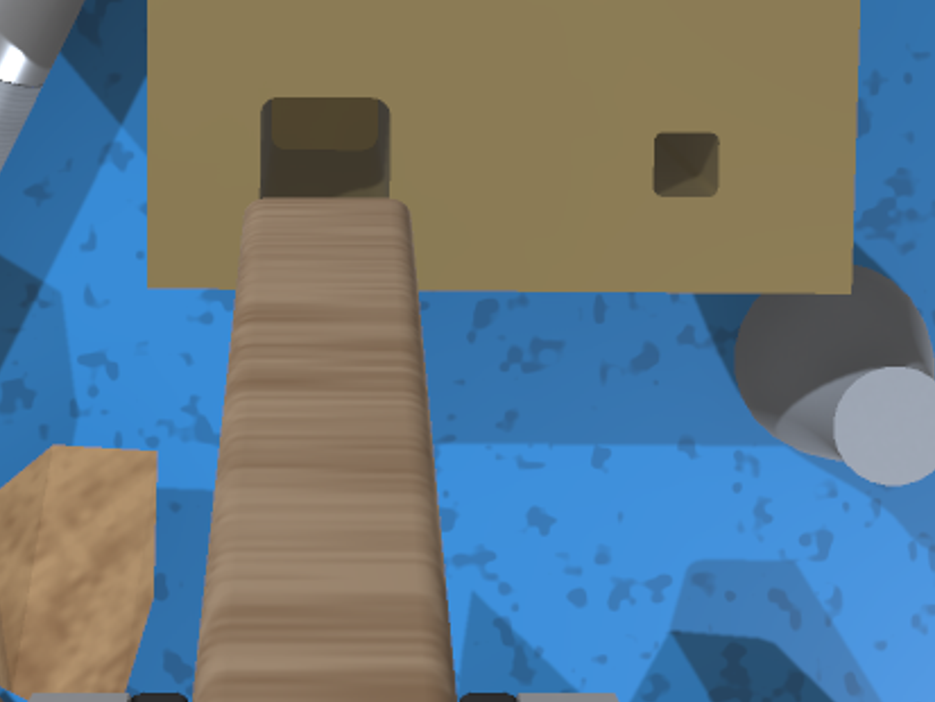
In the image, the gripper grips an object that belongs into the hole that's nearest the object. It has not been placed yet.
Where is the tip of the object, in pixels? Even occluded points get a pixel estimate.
(327, 271)
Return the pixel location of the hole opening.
(325, 161)
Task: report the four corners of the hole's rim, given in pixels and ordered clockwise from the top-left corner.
(260, 96), (390, 97), (389, 226), (259, 225)
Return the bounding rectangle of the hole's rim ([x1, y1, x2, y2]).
[259, 96, 390, 226]
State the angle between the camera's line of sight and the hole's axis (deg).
13.5
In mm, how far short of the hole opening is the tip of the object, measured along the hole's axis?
Unclear from nearly end-on: roughly 26 to 41 mm. A side view would help.
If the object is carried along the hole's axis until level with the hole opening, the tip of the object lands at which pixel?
(326, 161)
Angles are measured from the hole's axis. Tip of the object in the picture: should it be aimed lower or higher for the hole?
lower
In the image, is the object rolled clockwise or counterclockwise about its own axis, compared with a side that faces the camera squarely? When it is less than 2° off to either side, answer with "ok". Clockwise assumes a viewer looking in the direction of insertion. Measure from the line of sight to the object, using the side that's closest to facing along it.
ok
